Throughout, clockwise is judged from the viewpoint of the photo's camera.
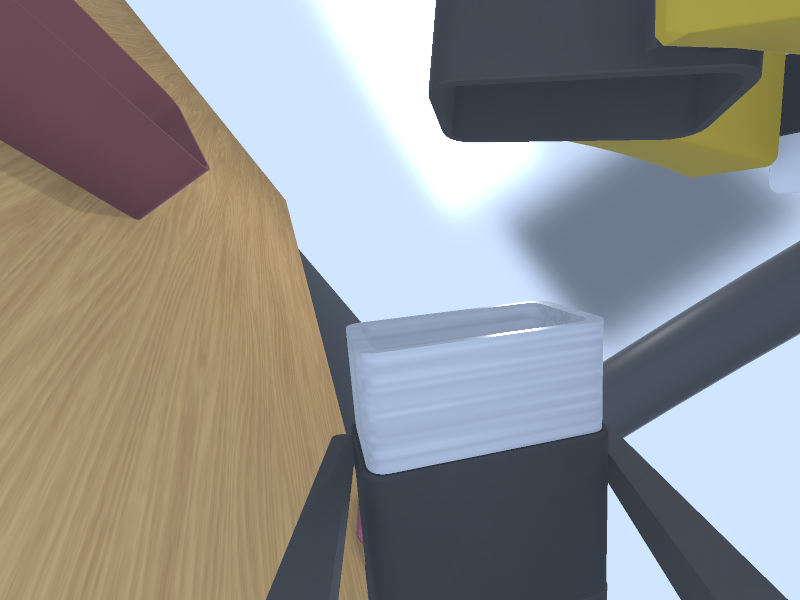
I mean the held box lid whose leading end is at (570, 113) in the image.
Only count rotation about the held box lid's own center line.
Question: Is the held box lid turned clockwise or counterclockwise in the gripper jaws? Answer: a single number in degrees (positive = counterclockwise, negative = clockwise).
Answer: +29
